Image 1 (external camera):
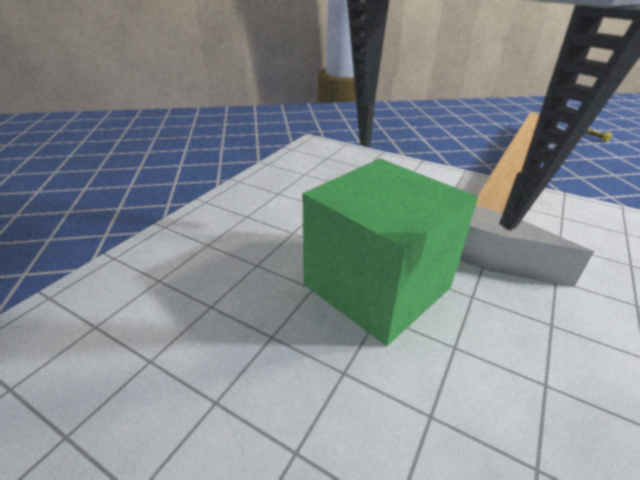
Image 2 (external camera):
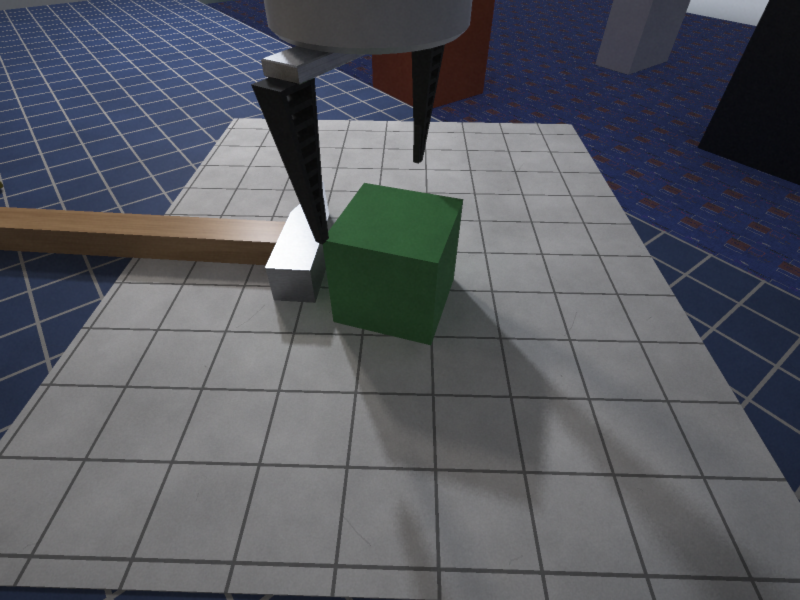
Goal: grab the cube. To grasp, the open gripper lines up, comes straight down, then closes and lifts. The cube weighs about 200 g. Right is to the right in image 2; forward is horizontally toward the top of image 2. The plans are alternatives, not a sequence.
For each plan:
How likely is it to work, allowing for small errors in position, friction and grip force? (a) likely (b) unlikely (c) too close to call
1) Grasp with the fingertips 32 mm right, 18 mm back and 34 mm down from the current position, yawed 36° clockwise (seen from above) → b
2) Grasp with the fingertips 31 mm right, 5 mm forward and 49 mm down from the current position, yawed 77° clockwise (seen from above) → c
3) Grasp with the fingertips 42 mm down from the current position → a
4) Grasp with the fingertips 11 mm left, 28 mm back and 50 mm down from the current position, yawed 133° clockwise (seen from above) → b
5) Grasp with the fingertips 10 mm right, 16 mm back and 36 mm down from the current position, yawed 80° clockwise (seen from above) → a
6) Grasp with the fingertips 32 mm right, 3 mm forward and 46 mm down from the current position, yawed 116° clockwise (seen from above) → b
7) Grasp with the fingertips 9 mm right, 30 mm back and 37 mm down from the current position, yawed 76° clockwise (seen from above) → a
